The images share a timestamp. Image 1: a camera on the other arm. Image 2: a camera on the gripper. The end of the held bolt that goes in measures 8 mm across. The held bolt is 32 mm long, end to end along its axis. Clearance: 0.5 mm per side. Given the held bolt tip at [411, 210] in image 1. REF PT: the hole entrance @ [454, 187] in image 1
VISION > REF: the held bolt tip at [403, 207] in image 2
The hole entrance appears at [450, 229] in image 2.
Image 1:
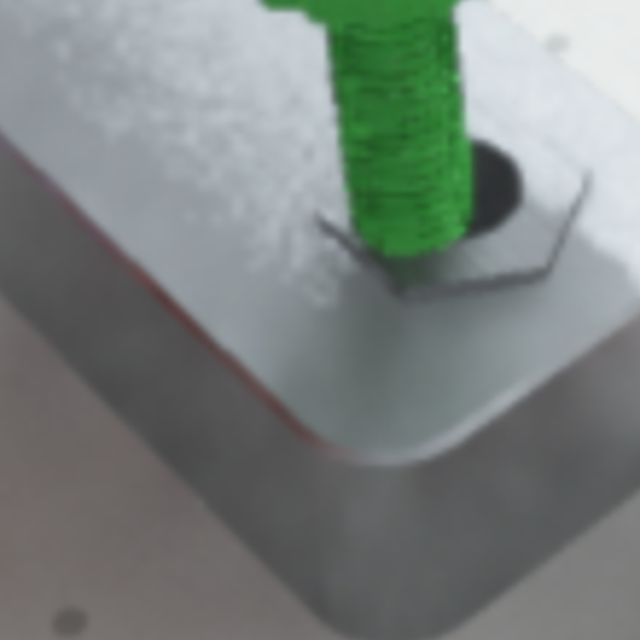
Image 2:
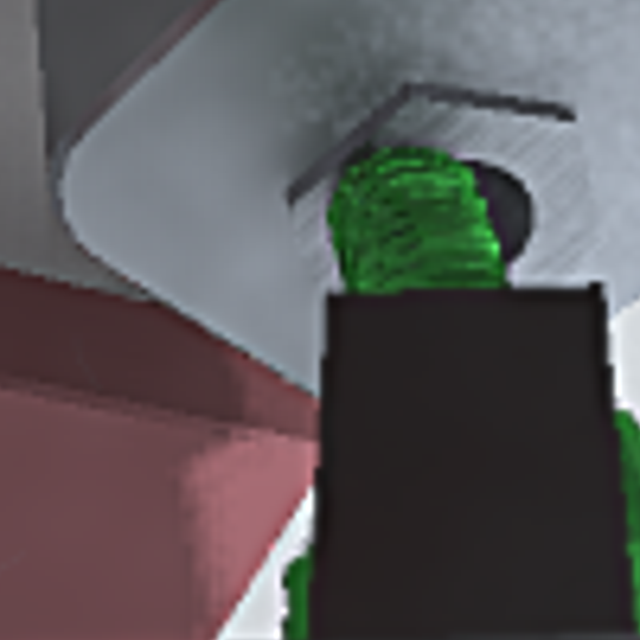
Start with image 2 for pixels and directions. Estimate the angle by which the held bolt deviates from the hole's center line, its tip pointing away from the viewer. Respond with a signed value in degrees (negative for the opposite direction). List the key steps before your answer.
If it were straight, the held bolt would be seen about 40° from end-on
It's seen about 38° from end-on
Its back end leans 40 - 38 = 2° toward the viewer, so its tip points away from the viewer
So: 2
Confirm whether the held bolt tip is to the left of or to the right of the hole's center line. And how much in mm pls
left, 2.0 mm
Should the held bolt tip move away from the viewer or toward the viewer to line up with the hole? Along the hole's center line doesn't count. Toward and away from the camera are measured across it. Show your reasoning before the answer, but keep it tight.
Image 2: tip at [403, 207], hole at [450, 229]
Image 1: tip at [411, 210], hole at [454, 187]
Let g be the gap along the axis, d the offset away from image 2's camera, and s the offset to the right in image 2
s ≈ -2.0 mm
In image 2 it looks -1.8 mm out along the axis: 0.66 g + 0.75 d + 0.01 s = -1.8
In image 1 it looks -2.7 mm across the axis (right is positive): 0.99 d - 0.15 s = -2.7
Solving: g = 0.7 mm, d = -3.0 mm
So: away
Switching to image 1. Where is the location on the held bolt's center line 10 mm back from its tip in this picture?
[399, 99]
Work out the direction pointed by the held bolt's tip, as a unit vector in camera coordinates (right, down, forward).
[-0.02, 0.72, 0.69]
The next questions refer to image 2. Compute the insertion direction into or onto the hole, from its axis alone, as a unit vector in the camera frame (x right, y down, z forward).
[-0.19, -0.69, 0.70]
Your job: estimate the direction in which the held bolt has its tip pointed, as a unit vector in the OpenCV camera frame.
[-0.19, -0.66, 0.73]
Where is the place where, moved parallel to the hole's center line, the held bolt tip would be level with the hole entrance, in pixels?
[400, 197]
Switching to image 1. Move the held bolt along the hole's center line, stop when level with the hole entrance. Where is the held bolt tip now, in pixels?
[411, 218]
